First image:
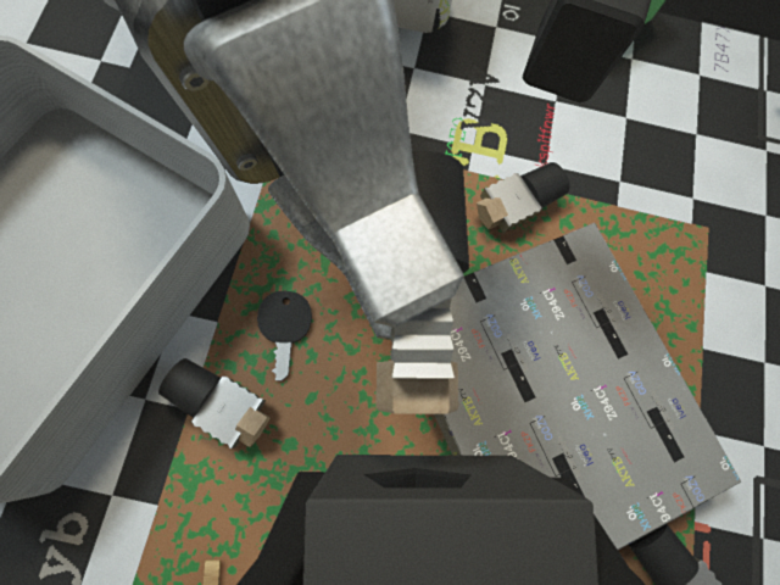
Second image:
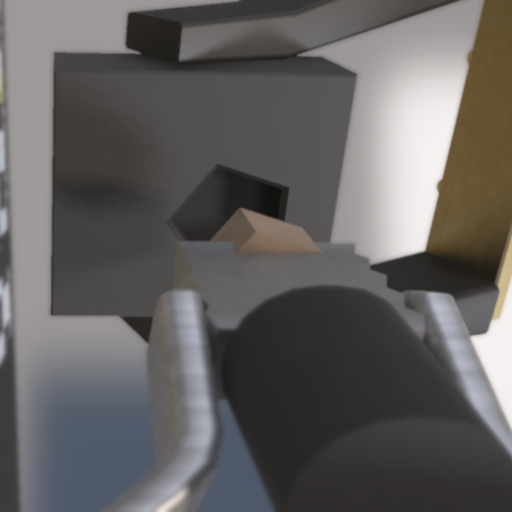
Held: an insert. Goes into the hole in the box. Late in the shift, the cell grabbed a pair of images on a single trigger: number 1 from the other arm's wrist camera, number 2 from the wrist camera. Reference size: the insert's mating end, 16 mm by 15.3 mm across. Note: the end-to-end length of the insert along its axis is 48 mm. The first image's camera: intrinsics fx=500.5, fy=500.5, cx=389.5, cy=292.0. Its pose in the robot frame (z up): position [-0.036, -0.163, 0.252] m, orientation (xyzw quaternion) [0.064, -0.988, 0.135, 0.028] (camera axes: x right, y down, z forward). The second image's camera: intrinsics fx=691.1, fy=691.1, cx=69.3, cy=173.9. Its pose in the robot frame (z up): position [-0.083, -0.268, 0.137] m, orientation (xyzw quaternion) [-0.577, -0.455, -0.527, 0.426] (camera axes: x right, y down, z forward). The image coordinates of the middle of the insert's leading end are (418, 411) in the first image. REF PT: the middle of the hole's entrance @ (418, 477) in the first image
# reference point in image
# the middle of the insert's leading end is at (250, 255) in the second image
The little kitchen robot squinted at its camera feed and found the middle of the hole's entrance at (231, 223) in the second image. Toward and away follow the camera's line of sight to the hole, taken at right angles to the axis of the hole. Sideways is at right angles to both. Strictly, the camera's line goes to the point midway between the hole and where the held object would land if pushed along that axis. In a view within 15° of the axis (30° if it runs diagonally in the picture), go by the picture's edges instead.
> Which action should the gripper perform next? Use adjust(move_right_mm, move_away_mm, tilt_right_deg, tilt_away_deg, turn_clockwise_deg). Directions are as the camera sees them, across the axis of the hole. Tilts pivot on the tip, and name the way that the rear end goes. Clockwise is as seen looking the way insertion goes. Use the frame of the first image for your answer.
adjust(0.0, 0.0, 0, 0, 0)
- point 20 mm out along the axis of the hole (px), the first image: (418, 368)
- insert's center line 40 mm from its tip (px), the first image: (417, 209)
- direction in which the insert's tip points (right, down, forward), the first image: [0.00, 0.98, -0.17]
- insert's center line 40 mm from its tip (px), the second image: (362, 443)
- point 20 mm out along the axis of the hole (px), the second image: (266, 281)
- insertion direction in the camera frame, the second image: [-0.02, -0.34, 0.94]
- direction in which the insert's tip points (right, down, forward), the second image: [-0.02, -0.34, 0.94]
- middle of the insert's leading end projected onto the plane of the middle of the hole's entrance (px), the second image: (231, 223)
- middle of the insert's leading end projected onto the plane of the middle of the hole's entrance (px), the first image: (418, 477)
